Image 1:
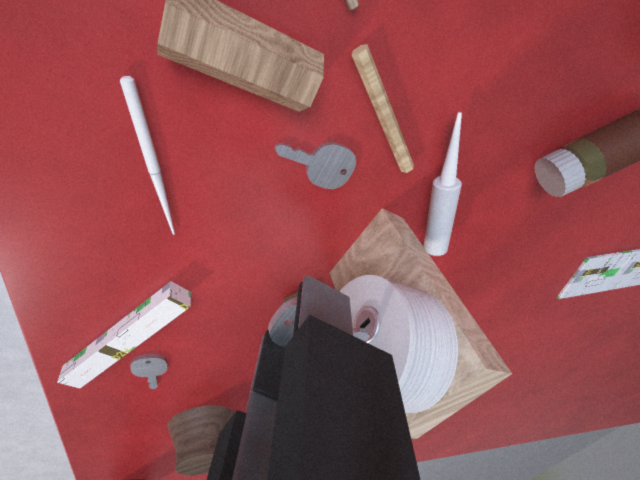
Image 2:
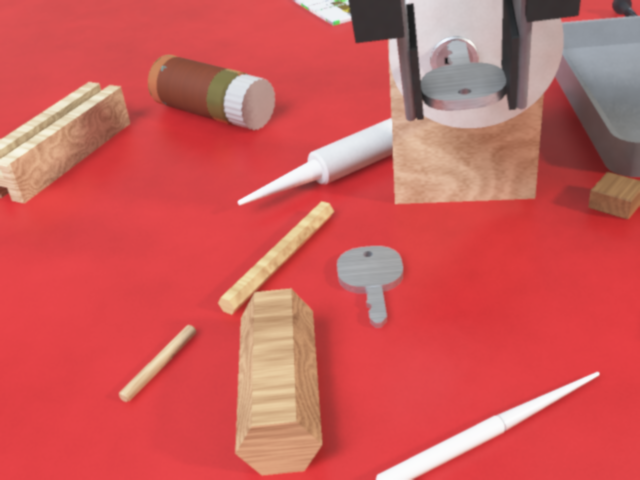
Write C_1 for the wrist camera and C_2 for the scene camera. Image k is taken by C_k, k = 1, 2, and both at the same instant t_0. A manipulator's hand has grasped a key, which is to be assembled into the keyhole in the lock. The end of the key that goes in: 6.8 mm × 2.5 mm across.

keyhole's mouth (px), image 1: [365, 324]
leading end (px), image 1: [367, 336]
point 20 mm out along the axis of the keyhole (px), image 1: [330, 316]
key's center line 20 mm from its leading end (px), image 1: [331, 328]
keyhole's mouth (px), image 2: [454, 60]
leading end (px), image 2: [455, 44]
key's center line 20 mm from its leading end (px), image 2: [459, 68]
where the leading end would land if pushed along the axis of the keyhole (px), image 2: [455, 42]
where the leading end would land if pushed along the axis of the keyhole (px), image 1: [369, 336]

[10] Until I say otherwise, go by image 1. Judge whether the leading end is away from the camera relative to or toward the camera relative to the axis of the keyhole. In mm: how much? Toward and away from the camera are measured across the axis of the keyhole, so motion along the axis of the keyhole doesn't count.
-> 4.6 mm toward

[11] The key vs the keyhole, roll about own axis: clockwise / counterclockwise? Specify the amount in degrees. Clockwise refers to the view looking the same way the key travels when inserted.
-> 4° counterclockwise

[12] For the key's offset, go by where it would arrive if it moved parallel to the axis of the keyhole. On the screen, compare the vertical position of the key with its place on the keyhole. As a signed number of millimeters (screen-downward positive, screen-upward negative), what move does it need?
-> -4.9 mm

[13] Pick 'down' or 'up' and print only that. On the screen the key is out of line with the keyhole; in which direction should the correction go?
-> up
